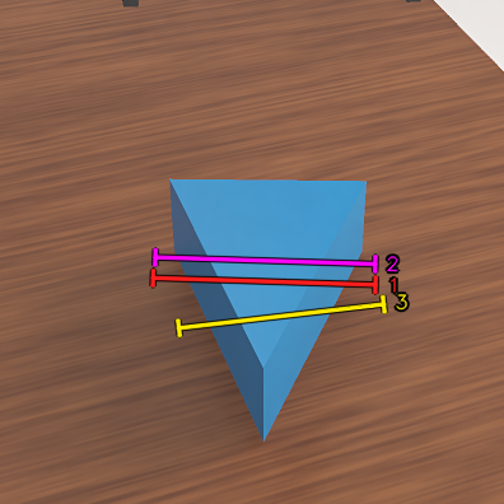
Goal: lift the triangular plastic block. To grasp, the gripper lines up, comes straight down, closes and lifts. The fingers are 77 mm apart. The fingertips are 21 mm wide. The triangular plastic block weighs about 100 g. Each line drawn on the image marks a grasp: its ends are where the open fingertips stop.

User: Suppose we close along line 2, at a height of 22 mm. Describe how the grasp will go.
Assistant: It's held firmly, and lifts cleanly.
